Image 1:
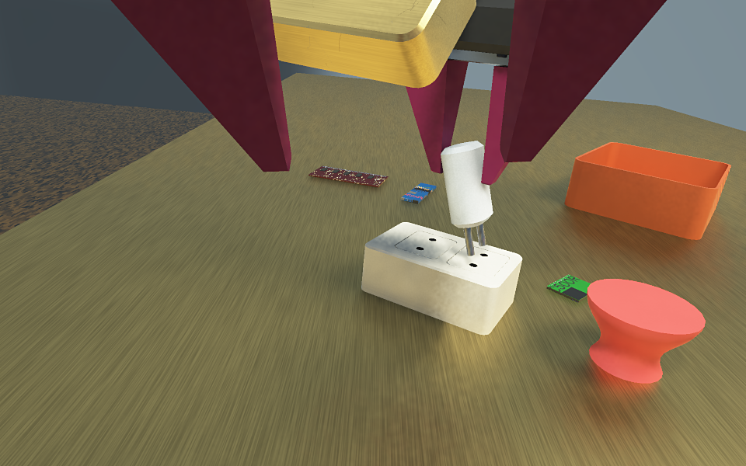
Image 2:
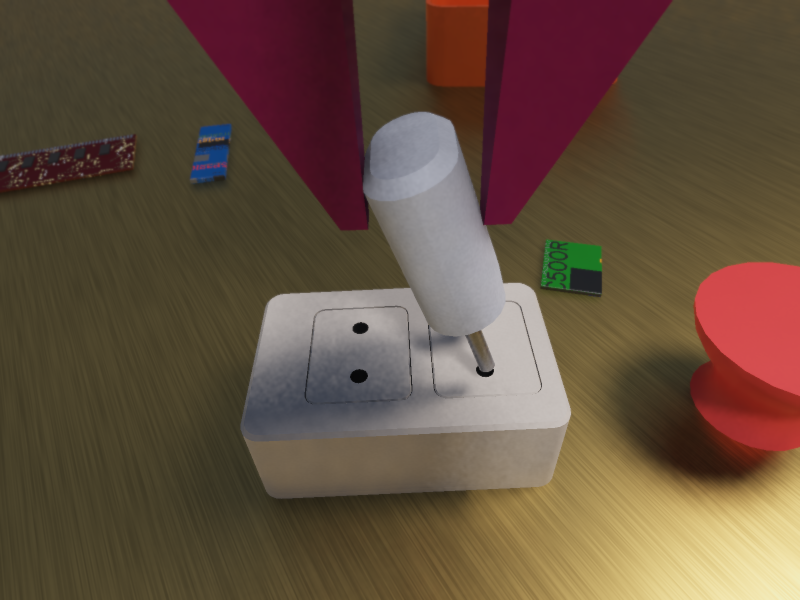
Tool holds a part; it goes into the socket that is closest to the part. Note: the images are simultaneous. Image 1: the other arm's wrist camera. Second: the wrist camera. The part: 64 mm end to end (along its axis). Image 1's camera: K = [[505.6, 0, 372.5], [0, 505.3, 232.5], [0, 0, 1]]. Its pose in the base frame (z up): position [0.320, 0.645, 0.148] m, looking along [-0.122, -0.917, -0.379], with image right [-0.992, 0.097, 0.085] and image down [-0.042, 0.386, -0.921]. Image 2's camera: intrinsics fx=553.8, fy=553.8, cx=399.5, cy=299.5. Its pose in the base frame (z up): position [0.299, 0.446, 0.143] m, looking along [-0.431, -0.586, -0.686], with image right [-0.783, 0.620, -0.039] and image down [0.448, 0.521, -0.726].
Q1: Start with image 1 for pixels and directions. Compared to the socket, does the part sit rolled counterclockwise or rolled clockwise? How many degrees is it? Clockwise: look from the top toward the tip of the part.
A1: clockwise, 1 degree
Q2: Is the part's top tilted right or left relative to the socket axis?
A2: left
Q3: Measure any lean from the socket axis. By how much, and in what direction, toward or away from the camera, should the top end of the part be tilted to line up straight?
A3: 6° toward the camera
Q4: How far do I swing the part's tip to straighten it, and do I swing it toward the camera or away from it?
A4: 6°, away from the camera
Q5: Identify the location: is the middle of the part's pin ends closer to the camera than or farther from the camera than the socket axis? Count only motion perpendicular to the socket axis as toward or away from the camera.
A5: closer
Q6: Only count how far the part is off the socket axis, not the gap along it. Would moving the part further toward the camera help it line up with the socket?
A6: No
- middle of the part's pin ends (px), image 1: (477, 250)
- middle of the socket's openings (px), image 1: (478, 260)
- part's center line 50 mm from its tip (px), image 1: (465, 168)
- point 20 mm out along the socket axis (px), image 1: (484, 230)
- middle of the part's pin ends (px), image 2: (483, 340)
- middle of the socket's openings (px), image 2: (480, 345)
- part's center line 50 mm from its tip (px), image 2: (425, 198)
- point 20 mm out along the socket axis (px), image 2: (484, 296)
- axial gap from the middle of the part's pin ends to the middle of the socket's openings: 8.2 mm
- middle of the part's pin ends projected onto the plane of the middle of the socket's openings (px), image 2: (481, 359)
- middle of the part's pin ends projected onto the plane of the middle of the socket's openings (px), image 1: (474, 262)
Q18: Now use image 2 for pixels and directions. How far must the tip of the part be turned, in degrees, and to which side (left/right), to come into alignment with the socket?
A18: 18 degrees, left
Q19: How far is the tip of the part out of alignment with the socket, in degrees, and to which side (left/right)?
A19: 18 degrees, right
